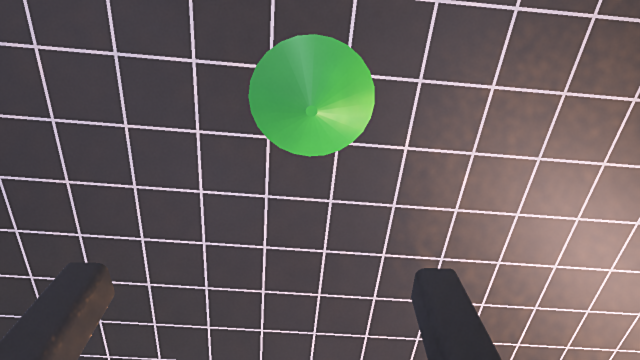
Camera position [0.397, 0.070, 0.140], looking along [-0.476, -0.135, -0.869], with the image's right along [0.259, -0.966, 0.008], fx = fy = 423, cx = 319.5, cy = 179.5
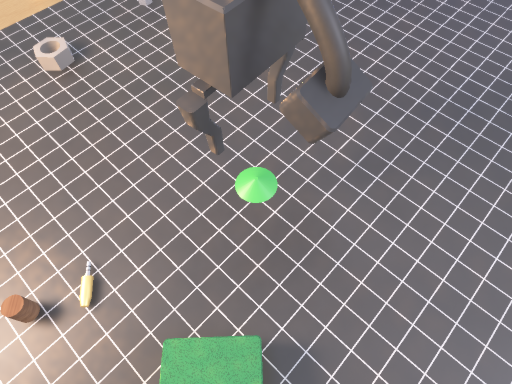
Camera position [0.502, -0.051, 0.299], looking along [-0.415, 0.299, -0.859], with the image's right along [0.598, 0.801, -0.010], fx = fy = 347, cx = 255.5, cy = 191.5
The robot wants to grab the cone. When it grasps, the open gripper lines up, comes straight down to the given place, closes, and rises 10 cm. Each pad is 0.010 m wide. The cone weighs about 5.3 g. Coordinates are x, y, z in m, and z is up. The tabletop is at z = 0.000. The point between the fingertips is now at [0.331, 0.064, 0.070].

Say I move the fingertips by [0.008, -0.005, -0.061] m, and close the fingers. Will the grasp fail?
Yes.

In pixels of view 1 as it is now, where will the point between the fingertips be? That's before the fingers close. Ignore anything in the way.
[300, 141]

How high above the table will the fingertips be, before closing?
0.010 m

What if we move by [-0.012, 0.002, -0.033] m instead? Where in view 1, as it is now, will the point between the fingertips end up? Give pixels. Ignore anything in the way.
[259, 234]

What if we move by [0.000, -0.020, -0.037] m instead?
[343, 209]

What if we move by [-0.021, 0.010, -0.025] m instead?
[224, 268]
